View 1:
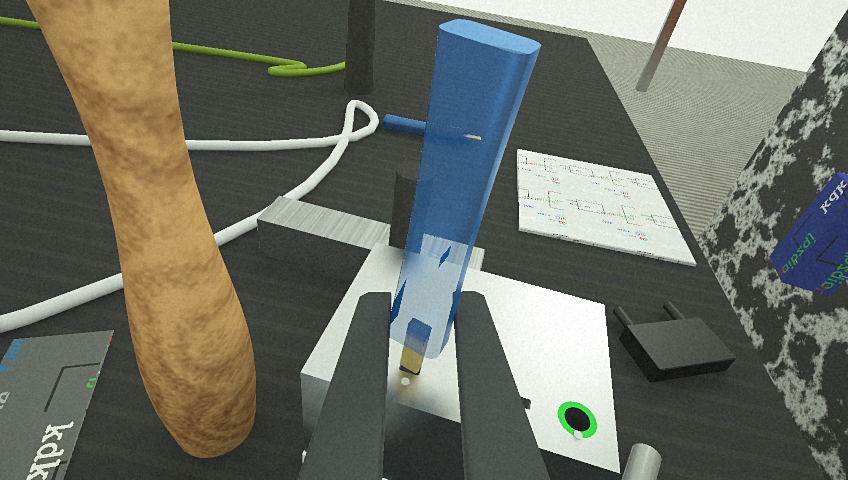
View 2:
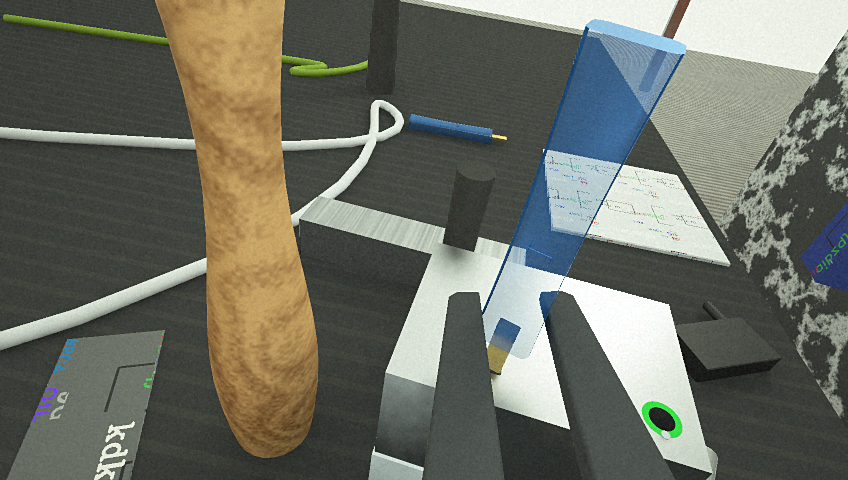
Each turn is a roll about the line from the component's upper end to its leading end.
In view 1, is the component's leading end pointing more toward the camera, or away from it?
away
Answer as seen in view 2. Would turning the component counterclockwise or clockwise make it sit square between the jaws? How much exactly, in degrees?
28.9 degrees counterclockwise
